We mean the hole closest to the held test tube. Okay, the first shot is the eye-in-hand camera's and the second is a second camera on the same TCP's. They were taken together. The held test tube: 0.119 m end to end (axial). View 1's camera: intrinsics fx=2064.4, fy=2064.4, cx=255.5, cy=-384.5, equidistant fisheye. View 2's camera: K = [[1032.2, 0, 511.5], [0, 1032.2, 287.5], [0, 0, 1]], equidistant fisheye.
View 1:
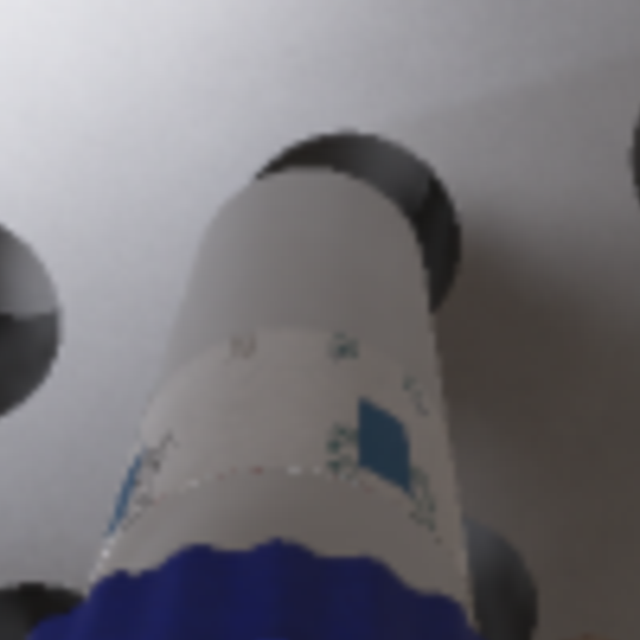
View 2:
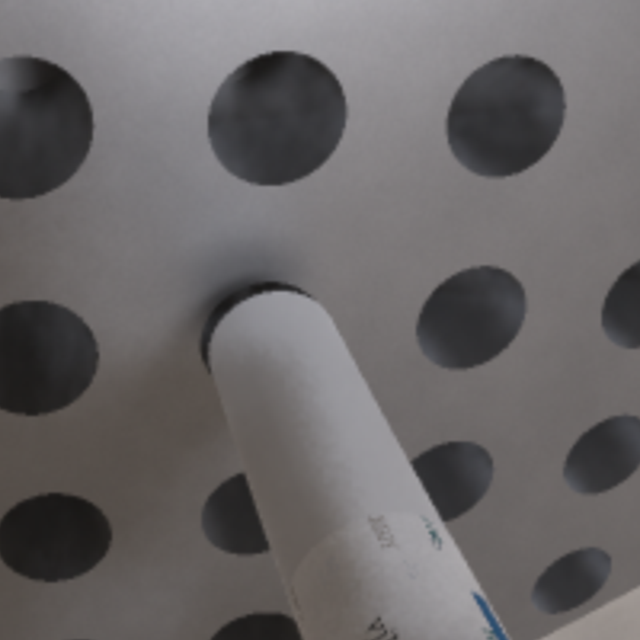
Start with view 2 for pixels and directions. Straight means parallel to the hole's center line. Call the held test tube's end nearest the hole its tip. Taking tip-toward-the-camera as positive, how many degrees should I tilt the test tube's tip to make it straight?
2 degrees

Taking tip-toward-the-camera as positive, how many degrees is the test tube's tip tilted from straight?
-2 degrees

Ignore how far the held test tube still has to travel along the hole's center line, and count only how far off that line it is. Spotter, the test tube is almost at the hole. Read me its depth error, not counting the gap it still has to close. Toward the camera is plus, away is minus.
+4.0 mm
